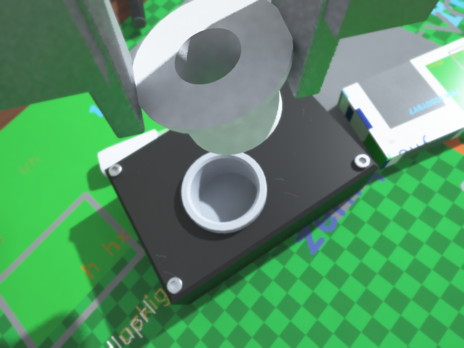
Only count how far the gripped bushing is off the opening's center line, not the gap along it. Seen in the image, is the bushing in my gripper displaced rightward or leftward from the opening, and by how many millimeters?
Rightward, 12 mm
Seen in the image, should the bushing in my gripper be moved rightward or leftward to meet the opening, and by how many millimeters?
Leftward, 12 mm
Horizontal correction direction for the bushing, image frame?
left
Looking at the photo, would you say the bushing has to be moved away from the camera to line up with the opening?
No
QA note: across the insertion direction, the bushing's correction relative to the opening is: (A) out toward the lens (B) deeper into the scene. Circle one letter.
A
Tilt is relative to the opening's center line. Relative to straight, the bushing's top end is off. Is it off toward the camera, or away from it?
away
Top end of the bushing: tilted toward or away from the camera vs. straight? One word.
away
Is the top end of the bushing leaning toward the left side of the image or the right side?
Left side
